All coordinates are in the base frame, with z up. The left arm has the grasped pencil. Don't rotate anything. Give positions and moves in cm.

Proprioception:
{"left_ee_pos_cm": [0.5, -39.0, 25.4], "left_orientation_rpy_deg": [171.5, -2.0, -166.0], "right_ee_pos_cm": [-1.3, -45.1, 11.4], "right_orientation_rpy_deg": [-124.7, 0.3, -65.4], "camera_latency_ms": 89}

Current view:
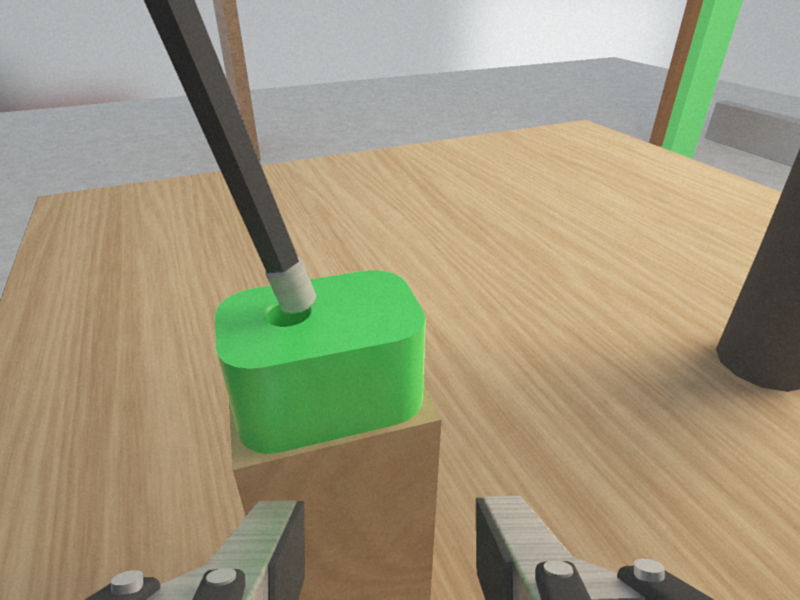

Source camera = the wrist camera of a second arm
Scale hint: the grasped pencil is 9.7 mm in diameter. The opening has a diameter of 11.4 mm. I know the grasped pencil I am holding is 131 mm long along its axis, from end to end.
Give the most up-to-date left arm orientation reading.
[171.5, -2.0, -166.0]
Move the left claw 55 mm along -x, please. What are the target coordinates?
[-5.0, -39.0, 25.4]
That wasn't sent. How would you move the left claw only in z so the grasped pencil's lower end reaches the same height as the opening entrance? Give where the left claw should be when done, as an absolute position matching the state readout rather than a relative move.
[0.5, -39.0, 25.2]
